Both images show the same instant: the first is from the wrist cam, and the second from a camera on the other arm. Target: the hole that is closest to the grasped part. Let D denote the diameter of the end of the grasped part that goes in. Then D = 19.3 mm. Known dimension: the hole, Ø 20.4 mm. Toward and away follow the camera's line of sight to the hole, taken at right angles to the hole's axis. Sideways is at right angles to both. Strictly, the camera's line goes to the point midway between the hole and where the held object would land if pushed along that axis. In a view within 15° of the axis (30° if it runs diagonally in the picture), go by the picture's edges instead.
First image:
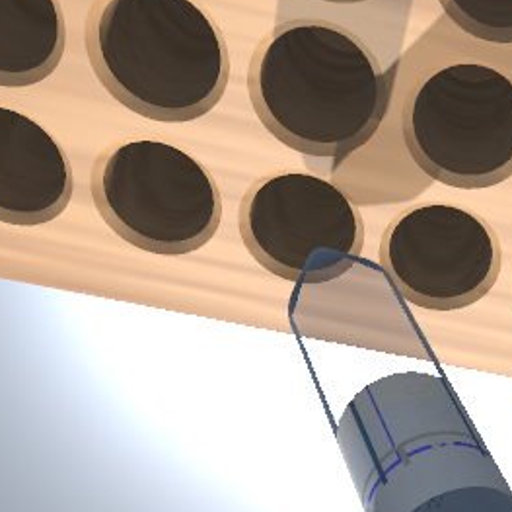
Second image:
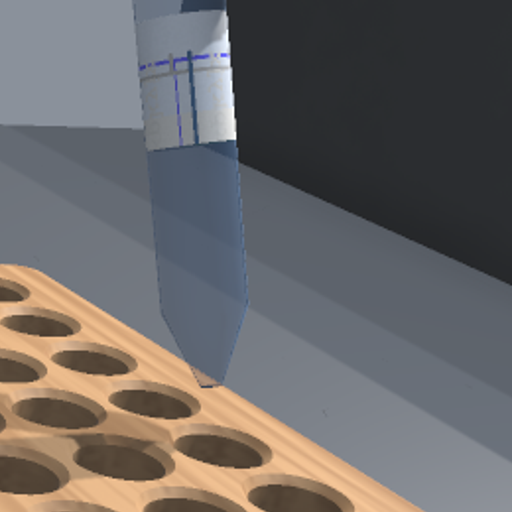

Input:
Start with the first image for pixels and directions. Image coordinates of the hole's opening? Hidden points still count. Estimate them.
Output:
(301, 228)

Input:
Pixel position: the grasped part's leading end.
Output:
(321, 259)

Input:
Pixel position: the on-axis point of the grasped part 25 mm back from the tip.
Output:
(355, 330)

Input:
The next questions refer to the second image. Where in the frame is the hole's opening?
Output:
(219, 445)

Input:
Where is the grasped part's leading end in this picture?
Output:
(211, 386)

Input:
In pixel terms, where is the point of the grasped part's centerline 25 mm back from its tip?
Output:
(201, 273)

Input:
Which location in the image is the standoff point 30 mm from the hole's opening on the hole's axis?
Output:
(248, 319)

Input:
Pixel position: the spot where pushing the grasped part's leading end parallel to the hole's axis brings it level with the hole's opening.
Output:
(199, 436)

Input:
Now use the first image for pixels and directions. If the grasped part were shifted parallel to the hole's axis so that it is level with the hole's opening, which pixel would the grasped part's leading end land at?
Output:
(329, 226)

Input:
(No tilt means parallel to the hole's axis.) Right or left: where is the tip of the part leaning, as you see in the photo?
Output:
left

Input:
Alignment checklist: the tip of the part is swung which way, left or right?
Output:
left

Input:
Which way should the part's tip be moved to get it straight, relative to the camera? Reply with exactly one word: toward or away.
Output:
toward

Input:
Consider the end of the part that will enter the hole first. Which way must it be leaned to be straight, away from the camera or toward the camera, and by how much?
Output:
Toward the camera, 8°

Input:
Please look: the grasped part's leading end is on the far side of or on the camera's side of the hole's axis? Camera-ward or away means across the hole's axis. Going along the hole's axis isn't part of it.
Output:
Camera's side

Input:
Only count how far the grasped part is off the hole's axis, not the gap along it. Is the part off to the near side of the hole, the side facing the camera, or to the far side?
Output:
near

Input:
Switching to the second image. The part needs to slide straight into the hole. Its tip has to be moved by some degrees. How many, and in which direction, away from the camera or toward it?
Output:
12 degrees, away from the camera.

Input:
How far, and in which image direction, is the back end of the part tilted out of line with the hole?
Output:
17° to the left

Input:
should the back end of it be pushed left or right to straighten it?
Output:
right
